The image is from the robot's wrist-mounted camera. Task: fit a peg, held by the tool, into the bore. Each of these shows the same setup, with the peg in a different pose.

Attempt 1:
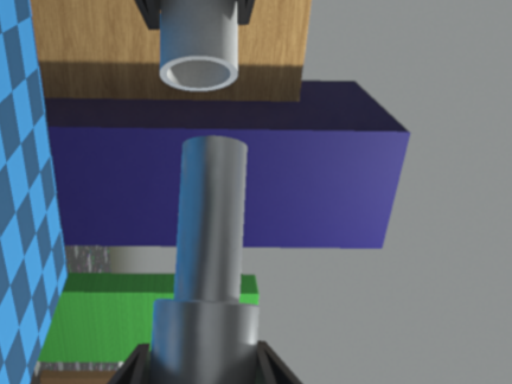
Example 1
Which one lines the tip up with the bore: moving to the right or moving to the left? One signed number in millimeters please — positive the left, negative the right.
3.8

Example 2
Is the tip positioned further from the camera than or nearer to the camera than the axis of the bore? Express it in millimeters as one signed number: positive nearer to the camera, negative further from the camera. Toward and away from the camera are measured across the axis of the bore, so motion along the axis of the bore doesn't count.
2.4
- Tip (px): (214, 147)

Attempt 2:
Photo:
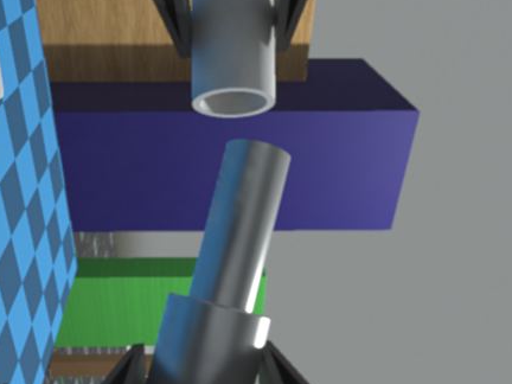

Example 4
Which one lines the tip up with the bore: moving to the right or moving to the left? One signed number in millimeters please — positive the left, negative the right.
5.5

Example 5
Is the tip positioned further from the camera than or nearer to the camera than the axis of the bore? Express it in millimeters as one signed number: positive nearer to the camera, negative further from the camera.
-2.0
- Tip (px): (258, 151)

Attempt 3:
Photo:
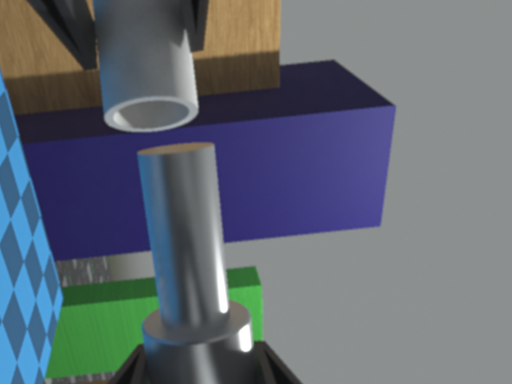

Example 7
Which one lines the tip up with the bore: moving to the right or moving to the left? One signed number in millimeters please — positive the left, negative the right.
4.0

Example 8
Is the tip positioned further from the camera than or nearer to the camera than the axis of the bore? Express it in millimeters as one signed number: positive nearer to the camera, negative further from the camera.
2.8
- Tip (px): (175, 148)

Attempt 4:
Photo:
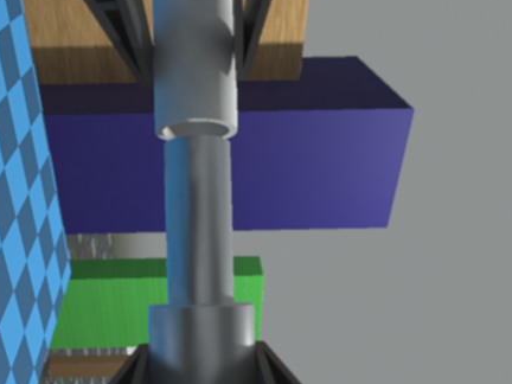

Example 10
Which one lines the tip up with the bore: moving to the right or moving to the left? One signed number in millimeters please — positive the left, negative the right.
0.1

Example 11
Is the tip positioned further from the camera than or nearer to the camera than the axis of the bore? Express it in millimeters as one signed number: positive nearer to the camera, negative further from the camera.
0.1
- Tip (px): (196, 144)

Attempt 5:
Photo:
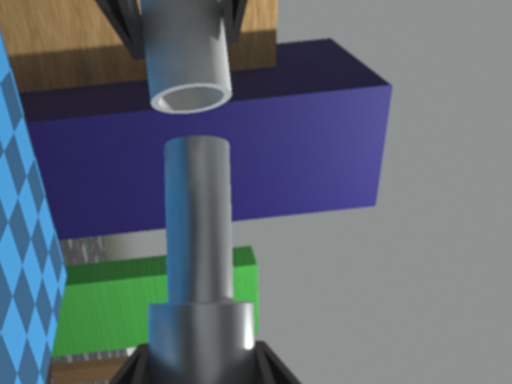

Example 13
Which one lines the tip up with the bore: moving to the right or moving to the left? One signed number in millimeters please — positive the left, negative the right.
0.0

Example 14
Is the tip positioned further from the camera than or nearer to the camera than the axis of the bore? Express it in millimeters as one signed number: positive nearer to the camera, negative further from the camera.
0.0
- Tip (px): (196, 145)

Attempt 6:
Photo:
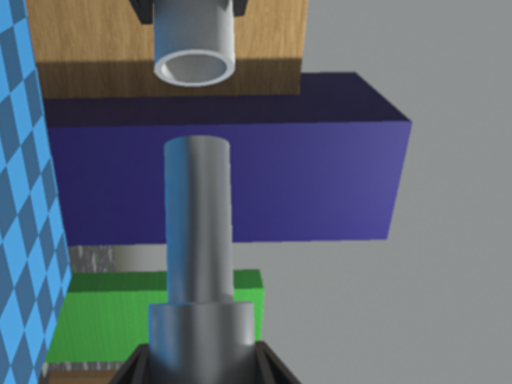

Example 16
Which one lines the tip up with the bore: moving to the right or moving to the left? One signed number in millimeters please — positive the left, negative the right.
0.0

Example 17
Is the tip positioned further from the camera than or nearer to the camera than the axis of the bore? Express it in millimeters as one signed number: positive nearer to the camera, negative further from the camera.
0.0
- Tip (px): (196, 145)

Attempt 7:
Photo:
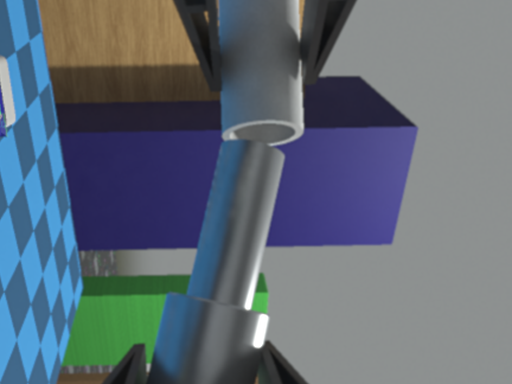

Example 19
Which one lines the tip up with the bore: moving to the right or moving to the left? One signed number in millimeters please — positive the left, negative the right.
-2.4

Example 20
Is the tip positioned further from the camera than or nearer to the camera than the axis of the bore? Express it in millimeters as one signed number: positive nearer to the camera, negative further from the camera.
0.3
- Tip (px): (252, 151)

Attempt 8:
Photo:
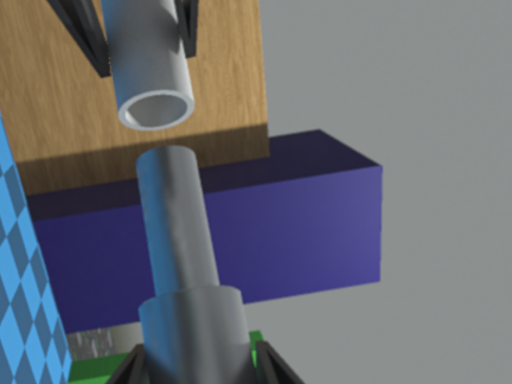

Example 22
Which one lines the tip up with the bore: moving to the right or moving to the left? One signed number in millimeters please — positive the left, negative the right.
0.1

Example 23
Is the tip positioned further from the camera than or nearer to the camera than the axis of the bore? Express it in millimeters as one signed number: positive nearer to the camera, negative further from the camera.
-6.0
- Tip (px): (165, 161)
